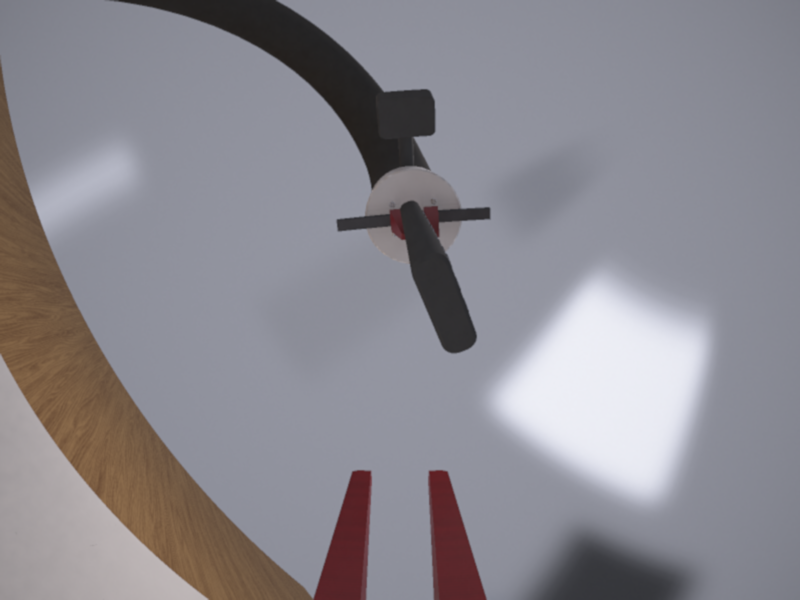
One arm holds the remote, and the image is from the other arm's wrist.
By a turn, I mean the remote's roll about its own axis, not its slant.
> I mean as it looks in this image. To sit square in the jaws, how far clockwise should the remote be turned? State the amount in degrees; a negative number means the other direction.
+18
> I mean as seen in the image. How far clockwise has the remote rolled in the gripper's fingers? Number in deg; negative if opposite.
-18
